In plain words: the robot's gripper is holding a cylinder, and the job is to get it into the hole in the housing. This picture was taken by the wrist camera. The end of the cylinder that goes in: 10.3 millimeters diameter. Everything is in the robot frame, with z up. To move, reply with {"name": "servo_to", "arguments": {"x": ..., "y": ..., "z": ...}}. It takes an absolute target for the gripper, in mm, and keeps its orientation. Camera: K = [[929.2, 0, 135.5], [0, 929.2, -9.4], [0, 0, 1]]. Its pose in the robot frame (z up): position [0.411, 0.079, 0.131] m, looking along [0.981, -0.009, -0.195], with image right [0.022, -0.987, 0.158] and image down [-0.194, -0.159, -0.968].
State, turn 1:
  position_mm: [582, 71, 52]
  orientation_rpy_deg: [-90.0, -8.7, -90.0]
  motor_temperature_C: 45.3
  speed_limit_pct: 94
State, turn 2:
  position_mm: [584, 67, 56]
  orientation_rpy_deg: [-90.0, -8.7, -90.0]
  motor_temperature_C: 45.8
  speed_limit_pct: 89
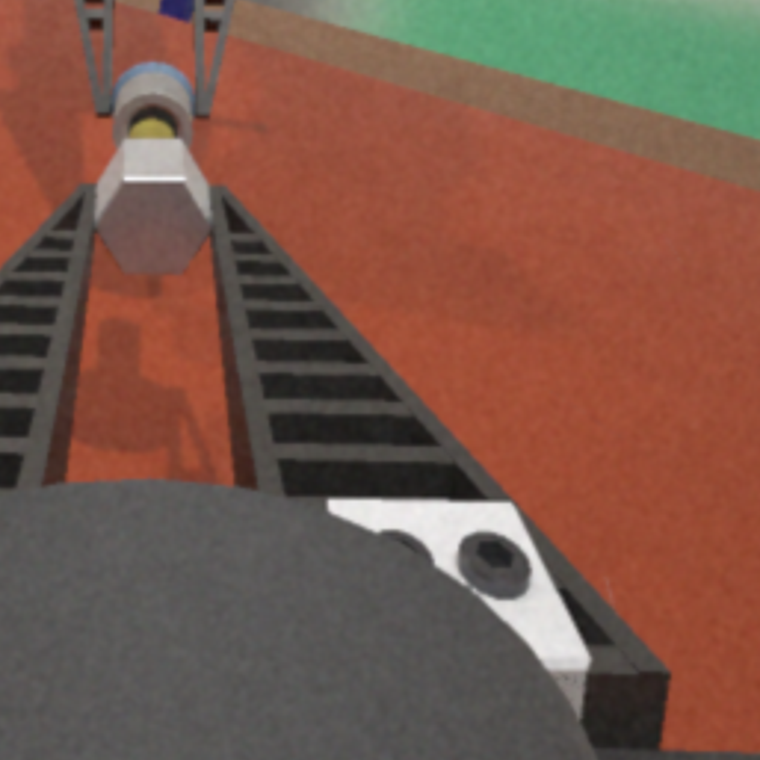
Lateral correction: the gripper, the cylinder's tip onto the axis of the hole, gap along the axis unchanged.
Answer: {"name": "servo_to", "arguments": {"x": 584, "y": 66, "z": 51}}
